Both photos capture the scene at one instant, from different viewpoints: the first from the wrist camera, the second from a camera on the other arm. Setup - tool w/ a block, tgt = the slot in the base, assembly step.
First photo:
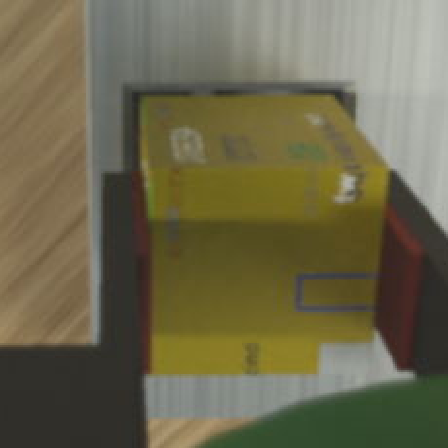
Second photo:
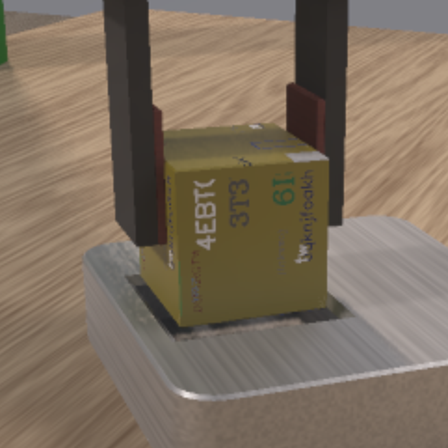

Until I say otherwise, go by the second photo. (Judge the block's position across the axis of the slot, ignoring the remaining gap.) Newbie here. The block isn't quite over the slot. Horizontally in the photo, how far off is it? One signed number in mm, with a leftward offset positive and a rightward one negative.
+1 mm
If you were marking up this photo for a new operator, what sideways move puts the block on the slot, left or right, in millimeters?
Right, 1 mm
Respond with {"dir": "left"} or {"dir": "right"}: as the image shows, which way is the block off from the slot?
{"dir": "left"}
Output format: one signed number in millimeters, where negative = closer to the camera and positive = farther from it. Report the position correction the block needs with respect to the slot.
-1
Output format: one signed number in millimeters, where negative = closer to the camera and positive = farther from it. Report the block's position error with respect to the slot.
1
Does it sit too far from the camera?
Yes.
